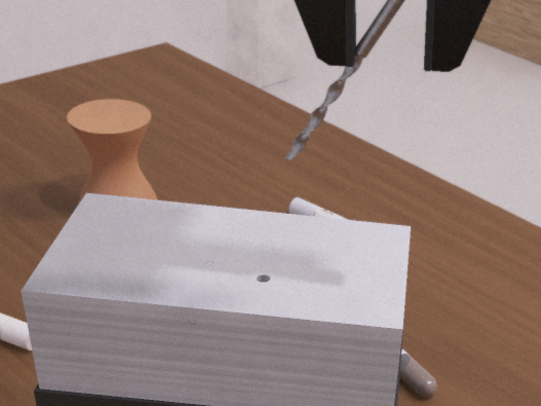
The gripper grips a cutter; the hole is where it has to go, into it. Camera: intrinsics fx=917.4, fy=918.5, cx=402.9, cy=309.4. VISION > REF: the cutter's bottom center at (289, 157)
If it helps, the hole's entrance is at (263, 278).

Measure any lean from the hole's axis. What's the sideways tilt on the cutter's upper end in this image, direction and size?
Right, 28°
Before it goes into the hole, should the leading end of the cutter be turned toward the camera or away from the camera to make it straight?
toward
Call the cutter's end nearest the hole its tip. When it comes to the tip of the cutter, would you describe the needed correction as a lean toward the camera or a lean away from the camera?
Toward
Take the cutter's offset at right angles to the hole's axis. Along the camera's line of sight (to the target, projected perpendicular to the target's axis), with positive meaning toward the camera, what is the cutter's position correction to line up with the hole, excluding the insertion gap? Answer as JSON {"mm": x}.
{"mm": -1.5}
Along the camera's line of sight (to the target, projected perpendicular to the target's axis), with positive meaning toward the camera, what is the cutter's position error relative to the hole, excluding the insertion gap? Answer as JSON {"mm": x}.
{"mm": 1.5}
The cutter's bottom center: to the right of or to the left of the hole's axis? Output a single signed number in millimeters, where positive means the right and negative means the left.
5.8
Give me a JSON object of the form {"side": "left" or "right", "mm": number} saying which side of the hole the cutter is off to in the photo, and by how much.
{"side": "right", "mm": 5.8}
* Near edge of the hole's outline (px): (263, 282)
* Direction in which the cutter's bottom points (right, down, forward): [-0.56, 0.64, 0.53]
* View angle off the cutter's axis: 61 degrees
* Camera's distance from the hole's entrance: 23.0 cm
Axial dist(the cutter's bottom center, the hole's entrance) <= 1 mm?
No
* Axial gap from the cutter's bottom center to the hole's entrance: 34.1 mm
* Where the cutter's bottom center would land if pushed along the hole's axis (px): (287, 281)
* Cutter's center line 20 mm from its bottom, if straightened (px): (291, 72)
